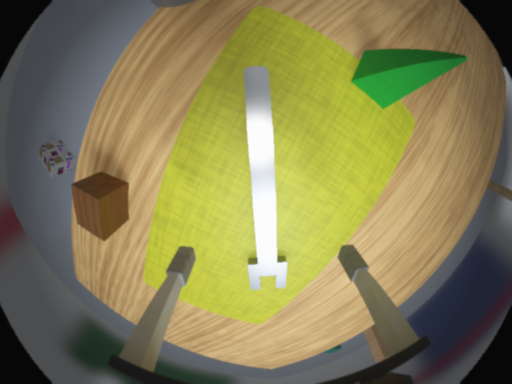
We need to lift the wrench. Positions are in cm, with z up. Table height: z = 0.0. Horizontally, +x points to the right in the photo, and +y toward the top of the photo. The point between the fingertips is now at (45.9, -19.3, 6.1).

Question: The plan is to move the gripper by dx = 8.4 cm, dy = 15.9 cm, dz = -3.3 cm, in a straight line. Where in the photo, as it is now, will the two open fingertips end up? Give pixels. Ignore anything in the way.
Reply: (316, 25) and (408, 60)

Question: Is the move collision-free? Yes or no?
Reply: No

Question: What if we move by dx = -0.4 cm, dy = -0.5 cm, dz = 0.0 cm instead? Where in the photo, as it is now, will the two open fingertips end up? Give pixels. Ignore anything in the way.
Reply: (191, 258) and (332, 257)

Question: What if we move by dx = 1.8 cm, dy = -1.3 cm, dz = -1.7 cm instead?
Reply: (226, 254) and (345, 249)

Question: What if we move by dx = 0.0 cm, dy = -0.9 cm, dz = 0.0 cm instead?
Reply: (197, 263) and (335, 261)

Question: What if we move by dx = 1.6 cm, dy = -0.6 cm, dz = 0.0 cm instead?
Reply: (219, 262) and (355, 255)

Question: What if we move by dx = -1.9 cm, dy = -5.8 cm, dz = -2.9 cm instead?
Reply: (196, 277) and (294, 279)

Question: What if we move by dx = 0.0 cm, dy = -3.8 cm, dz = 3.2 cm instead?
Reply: (196, 324) and (338, 319)

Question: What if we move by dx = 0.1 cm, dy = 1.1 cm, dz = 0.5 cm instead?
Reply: (190, 245) and (347, 243)

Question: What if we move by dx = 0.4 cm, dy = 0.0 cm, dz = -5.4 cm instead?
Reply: (216, 215) and (319, 215)
